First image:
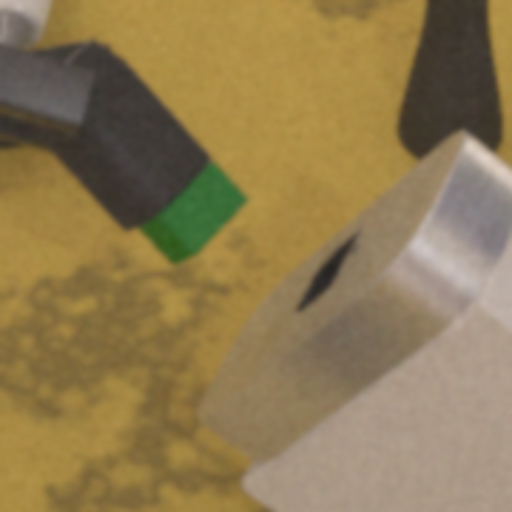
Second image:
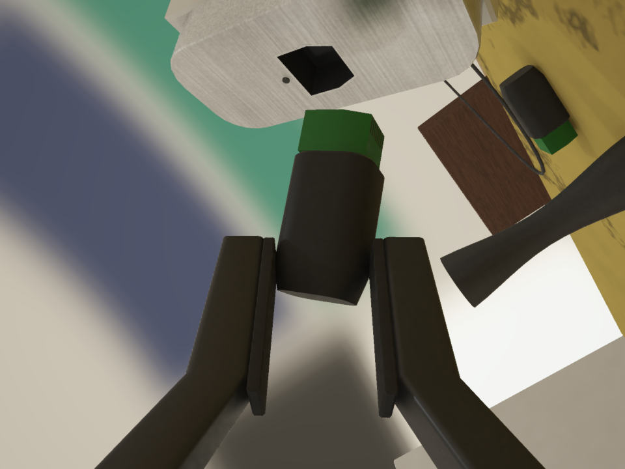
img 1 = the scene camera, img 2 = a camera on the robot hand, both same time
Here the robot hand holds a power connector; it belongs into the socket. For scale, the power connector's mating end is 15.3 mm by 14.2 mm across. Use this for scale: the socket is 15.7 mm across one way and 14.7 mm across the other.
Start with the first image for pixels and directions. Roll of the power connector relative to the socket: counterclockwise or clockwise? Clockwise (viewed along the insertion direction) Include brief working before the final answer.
Across its tip, its midline runs from (179,264) to (232,209)
Matched to the socket, that would run from (184,262) to (227,212)
So it's rolled about 13° clockwise
Answer: clockwise
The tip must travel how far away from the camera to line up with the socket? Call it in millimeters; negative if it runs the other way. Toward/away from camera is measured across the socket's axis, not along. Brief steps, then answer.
The first image: tip at (206,236), socket at (326,274)
The second image: tip at (347,125), socket at (318,69)
Let g be the gap along the axis, d the offset away from the first image's camera, and s the offset downward in the first image
s ≈ 7.4 mm
In the first image it looks 20.9 mm out along the axis: 0.98 g + 0.19 d = 20.9
In the second image it looks 8.8 mm across the axis (right is positive): 1.0 d - 0.01 s = 8.8
Solving: g = 19.6 mm, d = 8.9 mm
Answer: -8.9
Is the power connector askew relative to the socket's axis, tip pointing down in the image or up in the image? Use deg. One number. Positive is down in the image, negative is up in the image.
11
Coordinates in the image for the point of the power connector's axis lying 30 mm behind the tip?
(90,109)
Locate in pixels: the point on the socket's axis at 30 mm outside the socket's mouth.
(189,171)
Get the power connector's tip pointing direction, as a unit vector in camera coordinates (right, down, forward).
[0.64, 0.72, 0.25]
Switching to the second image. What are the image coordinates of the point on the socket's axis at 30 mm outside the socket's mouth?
(297,173)
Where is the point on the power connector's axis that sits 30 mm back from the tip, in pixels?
(324,256)
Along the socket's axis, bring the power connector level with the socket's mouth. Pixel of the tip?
(359,56)
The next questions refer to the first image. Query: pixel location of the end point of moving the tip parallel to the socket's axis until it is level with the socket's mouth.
(293,302)
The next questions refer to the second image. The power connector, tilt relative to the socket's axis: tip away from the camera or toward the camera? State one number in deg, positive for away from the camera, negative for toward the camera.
-11
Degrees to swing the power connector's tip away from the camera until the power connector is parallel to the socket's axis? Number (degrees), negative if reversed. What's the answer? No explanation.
11
